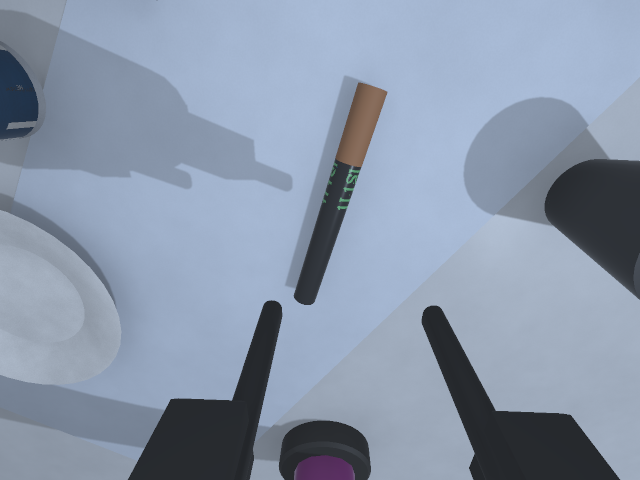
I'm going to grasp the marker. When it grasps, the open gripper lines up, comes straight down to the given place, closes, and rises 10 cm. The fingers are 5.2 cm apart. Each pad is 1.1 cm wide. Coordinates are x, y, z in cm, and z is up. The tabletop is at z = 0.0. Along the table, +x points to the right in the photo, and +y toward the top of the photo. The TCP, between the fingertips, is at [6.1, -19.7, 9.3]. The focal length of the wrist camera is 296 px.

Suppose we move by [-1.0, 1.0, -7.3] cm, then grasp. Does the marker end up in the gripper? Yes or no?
No

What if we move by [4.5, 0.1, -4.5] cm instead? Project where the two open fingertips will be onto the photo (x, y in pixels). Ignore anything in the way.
[383, 254] and [486, 257]

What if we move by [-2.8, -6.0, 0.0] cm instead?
[229, 412] and [340, 416]

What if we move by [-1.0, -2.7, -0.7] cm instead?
[266, 347] and [385, 351]

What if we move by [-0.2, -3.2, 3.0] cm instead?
[269, 447] and [427, 454]

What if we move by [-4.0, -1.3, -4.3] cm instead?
[221, 276] and [319, 279]

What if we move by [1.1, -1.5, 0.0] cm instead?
[310, 341] and [442, 346]

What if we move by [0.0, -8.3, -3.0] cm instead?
[297, 391] and [386, 394]
